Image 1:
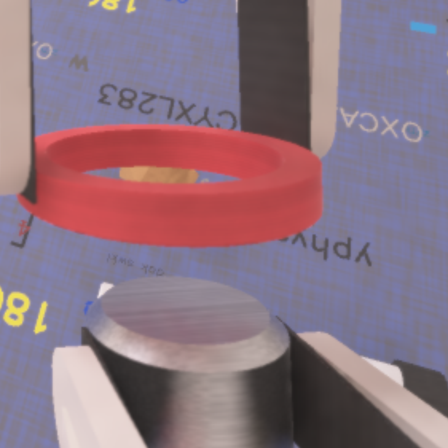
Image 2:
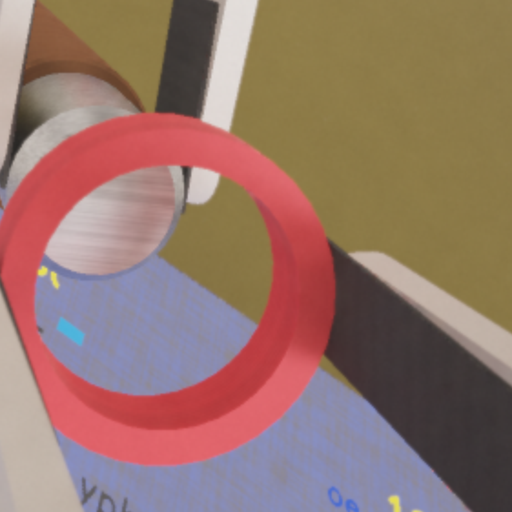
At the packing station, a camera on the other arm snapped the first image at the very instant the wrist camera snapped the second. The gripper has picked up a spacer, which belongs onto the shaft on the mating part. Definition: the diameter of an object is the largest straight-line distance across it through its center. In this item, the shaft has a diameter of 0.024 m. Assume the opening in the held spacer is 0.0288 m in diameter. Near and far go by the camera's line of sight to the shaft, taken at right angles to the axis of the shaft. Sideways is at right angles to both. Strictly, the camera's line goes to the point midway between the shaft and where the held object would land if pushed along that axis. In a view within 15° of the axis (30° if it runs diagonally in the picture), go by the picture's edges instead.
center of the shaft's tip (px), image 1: [182, 306]
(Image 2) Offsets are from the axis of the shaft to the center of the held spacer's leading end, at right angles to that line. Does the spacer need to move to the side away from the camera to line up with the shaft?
No
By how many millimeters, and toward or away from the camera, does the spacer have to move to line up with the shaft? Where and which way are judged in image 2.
2 mm toward the camera.
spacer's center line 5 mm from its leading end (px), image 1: [159, 156]
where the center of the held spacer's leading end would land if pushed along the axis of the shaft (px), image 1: [164, 302]
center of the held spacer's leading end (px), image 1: [160, 195]
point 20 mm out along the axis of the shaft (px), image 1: [176, 146]
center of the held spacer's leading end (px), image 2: [149, 271]
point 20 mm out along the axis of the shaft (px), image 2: [158, 288]
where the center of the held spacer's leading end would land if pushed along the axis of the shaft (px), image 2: [110, 214]
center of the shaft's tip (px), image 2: [100, 200]
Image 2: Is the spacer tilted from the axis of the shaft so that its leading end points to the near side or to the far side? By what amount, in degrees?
1.3° to the far side
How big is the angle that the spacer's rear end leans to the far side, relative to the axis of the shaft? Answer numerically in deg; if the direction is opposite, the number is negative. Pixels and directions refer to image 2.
-1.3
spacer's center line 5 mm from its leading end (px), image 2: [166, 295]
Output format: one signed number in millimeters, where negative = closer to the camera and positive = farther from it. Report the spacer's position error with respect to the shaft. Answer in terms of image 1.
1
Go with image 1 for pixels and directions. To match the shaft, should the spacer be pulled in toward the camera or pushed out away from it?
Pulled in
